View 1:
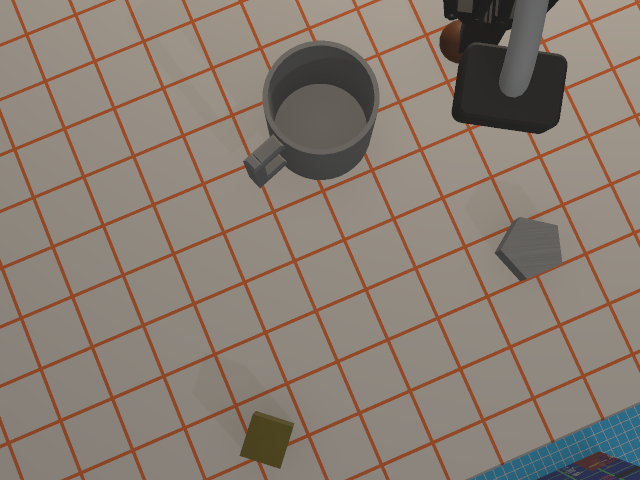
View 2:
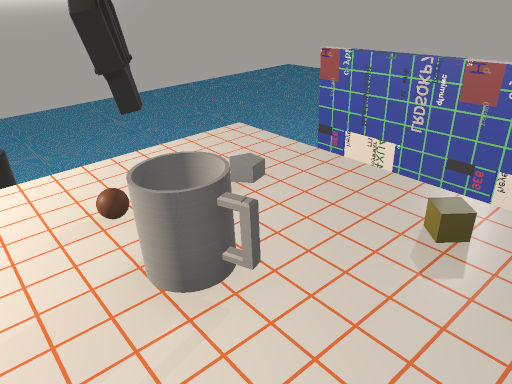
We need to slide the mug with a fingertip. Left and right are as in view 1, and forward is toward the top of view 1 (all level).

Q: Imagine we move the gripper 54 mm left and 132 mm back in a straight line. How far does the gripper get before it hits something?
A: All the way
